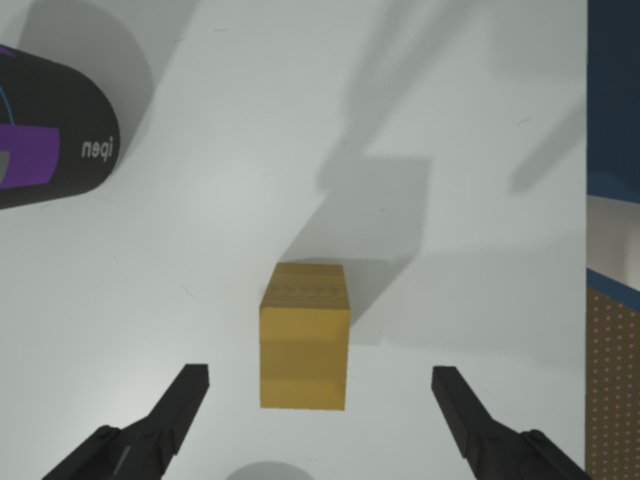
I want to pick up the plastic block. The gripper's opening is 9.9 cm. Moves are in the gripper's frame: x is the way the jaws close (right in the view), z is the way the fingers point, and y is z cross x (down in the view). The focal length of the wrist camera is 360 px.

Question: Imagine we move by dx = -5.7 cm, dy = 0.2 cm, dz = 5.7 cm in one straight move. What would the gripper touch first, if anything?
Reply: The plastic block

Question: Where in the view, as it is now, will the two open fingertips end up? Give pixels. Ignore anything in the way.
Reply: (144, 318) and (308, 320)

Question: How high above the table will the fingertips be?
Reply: 2.2 cm

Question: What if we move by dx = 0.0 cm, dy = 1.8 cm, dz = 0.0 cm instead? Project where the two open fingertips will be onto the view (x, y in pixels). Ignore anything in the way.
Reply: (212, 409) and (429, 411)

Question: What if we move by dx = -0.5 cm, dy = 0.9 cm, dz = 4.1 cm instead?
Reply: (223, 343) and (399, 345)

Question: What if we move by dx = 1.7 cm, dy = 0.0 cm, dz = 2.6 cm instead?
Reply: (257, 344) and (450, 346)

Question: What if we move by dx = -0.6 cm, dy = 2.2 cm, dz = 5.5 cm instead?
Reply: (229, 352) and (392, 353)
